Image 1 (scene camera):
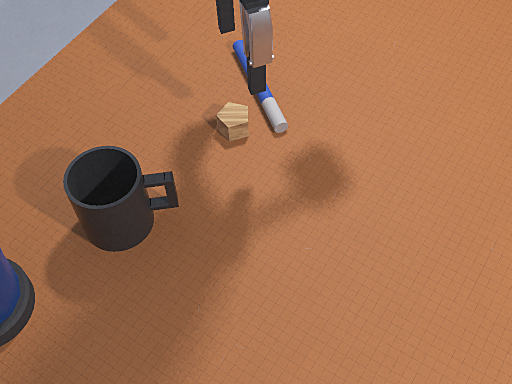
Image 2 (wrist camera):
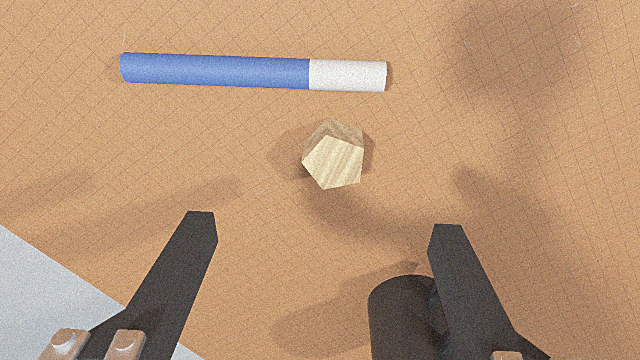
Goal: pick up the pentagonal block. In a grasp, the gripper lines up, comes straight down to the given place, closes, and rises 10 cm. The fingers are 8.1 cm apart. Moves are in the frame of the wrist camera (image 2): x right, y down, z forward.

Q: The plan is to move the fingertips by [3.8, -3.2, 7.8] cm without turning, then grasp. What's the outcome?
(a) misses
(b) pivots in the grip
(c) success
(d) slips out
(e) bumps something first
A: e

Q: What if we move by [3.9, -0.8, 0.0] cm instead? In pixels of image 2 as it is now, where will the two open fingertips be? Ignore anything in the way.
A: [319, 205] and [534, 216]
